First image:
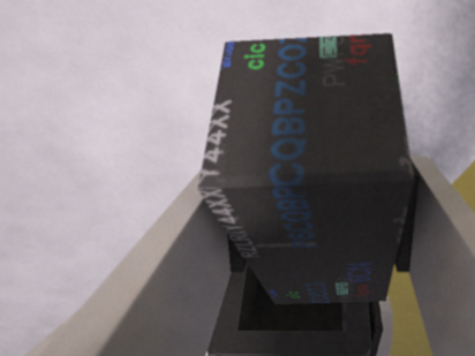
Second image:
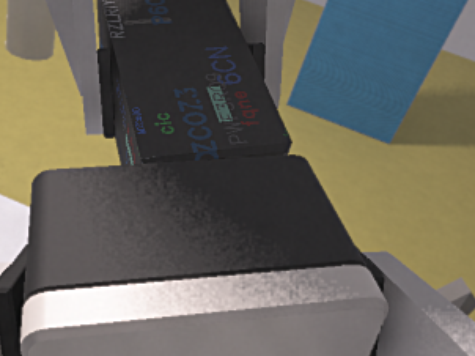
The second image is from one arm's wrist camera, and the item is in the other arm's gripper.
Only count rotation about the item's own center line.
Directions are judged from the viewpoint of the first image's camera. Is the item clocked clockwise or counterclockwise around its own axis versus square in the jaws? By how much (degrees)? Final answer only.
0°
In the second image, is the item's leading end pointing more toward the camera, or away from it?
toward
